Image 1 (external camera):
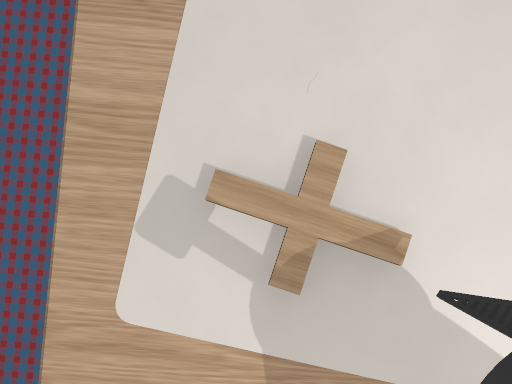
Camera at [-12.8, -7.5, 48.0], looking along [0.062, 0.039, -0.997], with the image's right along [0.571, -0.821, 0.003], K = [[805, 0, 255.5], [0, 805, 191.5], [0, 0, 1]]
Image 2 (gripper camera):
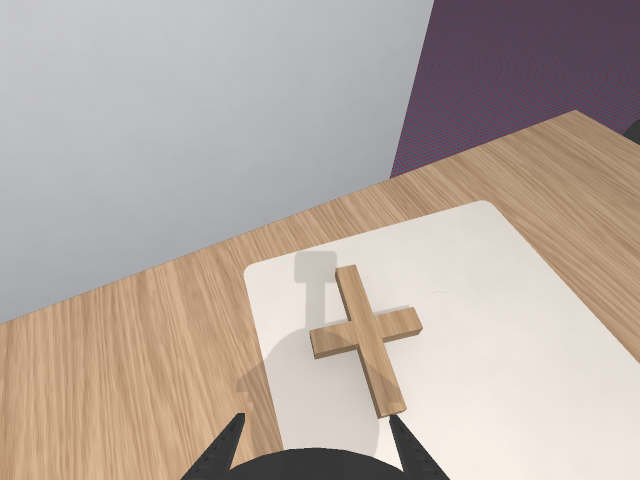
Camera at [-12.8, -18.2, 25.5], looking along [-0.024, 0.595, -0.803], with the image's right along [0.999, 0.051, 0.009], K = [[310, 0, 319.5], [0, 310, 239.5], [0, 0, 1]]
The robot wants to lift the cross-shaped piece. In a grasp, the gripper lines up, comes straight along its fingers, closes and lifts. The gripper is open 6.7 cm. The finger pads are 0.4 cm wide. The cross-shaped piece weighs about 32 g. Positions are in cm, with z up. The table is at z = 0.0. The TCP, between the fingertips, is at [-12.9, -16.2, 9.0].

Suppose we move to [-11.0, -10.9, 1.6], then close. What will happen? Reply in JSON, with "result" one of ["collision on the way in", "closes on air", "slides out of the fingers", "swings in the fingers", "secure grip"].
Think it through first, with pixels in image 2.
Open fingertips: [301, 352] and [389, 353]
Their height above the table: 1.6 cm
Way in: clear.
The fingers overlap it by 0.1 cm from their tips.
They meet a corner or a slope.
That's too steep for friction to hold.
Answer: {"result": "slides out of the fingers"}

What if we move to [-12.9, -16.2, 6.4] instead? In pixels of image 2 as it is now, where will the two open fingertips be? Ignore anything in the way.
[254, 423] and [380, 425]

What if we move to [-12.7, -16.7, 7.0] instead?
[254, 433] and [387, 435]

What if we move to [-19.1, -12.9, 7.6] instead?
[152, 347] and [270, 349]

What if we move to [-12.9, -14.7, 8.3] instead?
[253, 385] and [384, 387]

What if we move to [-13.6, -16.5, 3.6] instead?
[250, 433] and [361, 435]
